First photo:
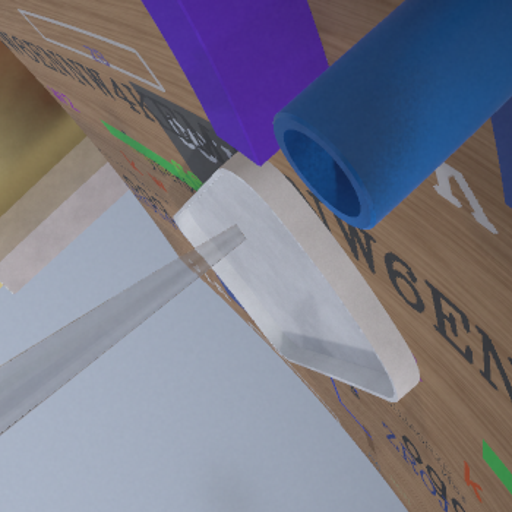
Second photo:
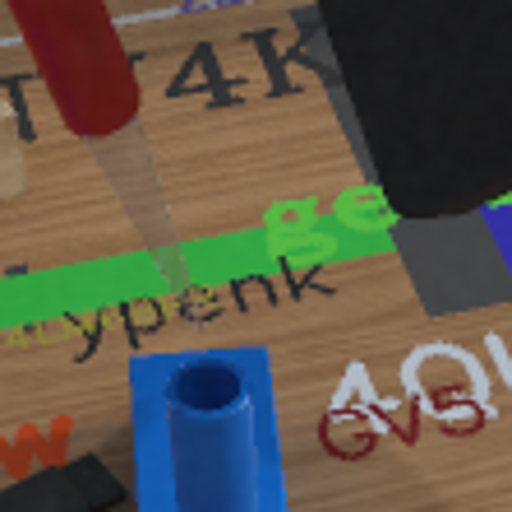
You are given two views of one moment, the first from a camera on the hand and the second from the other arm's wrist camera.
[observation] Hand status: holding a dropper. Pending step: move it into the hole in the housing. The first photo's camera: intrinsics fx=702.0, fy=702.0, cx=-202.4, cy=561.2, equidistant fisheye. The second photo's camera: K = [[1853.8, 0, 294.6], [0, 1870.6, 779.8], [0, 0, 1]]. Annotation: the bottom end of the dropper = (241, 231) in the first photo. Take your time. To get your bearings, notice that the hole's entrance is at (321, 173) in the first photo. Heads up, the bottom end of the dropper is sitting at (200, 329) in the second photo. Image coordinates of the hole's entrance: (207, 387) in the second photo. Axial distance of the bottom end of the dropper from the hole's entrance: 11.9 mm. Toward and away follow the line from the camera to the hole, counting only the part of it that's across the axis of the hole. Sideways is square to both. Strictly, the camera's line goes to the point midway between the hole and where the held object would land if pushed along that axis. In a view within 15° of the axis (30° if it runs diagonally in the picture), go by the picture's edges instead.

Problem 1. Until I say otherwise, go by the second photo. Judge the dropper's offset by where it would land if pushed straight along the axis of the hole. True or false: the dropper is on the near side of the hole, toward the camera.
False
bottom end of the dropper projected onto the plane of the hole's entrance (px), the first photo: (317, 164)
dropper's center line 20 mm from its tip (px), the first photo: (95, 332)
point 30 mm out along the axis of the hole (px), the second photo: (196, 245)
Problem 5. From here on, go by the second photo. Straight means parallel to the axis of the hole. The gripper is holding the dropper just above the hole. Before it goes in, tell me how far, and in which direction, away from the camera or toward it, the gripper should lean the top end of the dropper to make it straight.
8 degrees, away from the camera
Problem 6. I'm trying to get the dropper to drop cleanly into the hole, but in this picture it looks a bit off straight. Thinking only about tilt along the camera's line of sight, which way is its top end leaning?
Toward the camera
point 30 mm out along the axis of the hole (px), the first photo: (122, 348)
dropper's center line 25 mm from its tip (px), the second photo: (155, 227)
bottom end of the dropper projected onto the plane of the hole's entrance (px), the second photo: (205, 382)
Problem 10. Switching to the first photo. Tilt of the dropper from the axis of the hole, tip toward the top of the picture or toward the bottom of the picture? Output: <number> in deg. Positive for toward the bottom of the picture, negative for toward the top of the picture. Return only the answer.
+6
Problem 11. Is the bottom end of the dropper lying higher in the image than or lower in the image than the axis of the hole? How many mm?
higher, 1.0 mm
